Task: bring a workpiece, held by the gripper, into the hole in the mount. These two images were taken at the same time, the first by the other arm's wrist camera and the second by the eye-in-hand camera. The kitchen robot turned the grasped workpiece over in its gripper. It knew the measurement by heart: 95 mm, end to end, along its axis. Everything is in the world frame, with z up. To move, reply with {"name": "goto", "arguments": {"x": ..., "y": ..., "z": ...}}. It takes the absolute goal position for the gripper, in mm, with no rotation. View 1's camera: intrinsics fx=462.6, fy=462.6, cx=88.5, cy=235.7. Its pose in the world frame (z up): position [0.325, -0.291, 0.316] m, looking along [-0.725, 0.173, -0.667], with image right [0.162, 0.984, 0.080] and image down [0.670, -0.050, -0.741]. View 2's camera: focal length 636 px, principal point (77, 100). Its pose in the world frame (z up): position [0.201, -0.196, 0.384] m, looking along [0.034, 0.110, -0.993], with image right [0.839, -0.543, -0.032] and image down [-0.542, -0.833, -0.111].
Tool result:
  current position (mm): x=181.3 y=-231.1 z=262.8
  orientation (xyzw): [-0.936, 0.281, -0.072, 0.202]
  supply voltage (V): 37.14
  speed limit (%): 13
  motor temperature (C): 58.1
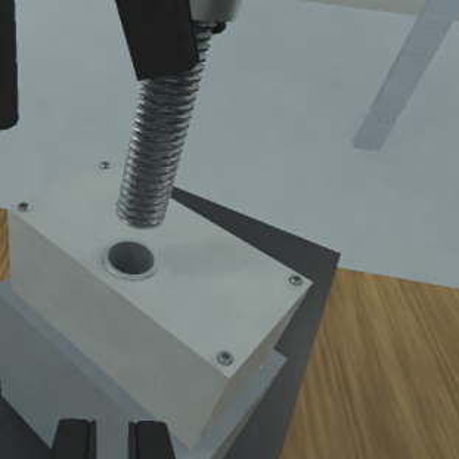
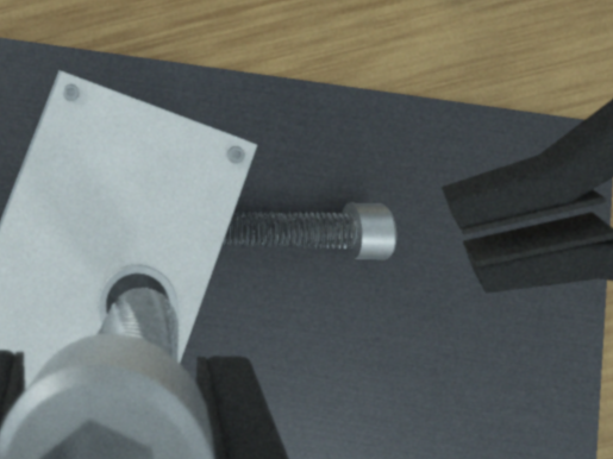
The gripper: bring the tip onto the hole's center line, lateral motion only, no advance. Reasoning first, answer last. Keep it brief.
Now at x=181.3 y=-231.1 z=262.8
Move by x=-0.1 y=-0.1 z=0.0
x: 181.3 - 0.1 = 181.2
y: -231.1 - 0.1 = -231.2
z: 262.8 + 0.0 = 262.8
Answer: {"name": "goto", "arguments": {"x": 181.2, "y": -231.2, "z": 262.8}}
